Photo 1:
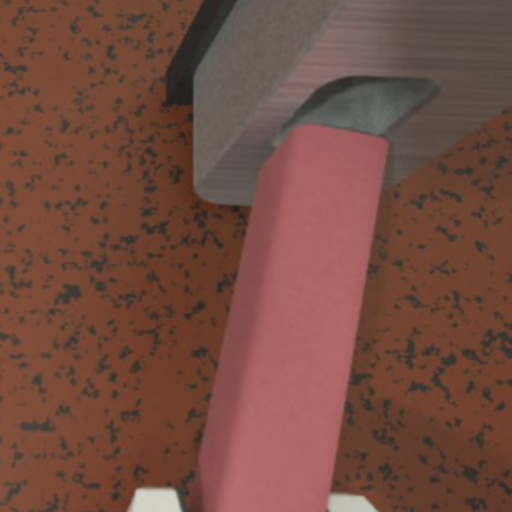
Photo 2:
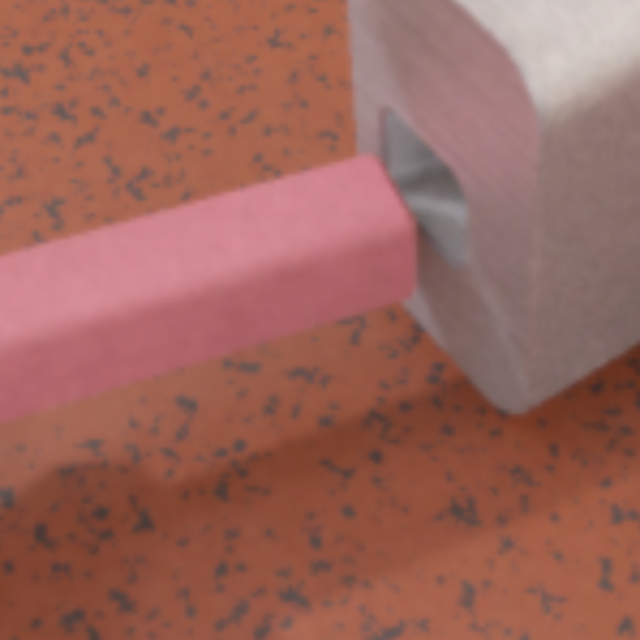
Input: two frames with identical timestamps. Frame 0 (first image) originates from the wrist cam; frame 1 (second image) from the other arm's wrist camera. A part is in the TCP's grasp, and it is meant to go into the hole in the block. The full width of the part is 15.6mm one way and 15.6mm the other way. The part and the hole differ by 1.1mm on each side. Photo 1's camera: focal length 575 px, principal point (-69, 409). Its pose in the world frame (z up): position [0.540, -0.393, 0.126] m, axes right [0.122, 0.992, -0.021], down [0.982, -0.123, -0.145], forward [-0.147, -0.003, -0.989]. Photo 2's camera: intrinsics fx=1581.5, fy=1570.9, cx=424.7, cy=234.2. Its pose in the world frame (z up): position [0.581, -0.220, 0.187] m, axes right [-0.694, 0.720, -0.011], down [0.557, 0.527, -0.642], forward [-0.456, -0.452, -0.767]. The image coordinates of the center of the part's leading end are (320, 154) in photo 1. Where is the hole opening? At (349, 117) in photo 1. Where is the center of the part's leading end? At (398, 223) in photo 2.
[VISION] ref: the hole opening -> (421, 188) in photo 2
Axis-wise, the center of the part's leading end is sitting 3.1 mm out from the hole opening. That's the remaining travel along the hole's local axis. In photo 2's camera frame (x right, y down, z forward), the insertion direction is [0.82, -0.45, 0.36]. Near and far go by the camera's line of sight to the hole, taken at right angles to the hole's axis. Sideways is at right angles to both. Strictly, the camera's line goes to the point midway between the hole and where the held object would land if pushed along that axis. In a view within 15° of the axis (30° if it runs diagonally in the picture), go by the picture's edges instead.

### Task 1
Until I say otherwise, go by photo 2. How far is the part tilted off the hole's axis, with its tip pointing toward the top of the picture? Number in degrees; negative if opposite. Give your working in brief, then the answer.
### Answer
Tip at (398, 223)
50 mm back along its center line: (22, 333)
If it were straight, that would be at (57, 408)
The difference has a component of 83.1 px toward the top of the picture
At about 8.16 px/mm, that's 83.1 / 8.16 = 10.2 mm
Its tail end leans asin(10.2 / 50) = 12° that way, so its tip points toward the bottom of the picture
Answer: -12
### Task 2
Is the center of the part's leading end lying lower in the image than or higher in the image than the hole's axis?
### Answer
Lower
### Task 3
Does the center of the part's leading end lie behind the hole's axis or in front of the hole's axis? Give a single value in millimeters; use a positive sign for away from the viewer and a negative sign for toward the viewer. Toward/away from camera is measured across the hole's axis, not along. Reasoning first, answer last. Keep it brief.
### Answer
Photo 2: tip at (398, 223), hole at (421, 188)
Photo 1: tip at (320, 154), hole at (349, 117)
Let g be the gap along the axis, d the offset away from photo 2's camera, and s the offset downward in photo 2
s ≈ 2.6 mm
In photo 2 it looks 5.0 mm out along the axis: 0.93 g + 0.38 d = 5.0
In photo 1 it looks -4.5 mm across the axis (right is positive): -0.95 d + 0.32 s = -4.5
Solving: g = 3.1 mm, d = 5.6 mm
Answer: 5.6
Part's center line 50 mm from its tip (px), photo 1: (270, 414)
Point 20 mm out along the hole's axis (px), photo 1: (354, 227)
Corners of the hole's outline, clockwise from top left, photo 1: (331, 78), (447, 83), (364, 150), (267, 146)
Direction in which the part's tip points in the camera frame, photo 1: [0.28, -0.94, 0.17]
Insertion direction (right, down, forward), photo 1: [0.06, -0.99, 0.14]
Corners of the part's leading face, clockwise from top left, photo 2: (378, 154), (417, 221), (417, 292), (380, 225)
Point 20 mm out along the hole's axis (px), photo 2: (291, 258)
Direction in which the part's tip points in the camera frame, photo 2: [0.92, -0.27, 0.27]
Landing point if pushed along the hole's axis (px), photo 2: (417, 213)
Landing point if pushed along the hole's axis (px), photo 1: (319, 138)
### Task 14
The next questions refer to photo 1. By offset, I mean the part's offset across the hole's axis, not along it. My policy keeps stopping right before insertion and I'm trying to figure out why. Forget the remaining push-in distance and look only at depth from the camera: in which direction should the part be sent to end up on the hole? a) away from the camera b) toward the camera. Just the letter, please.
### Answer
b
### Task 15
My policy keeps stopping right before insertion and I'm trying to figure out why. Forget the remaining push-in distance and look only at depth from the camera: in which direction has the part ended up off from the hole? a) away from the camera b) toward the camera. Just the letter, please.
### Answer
a
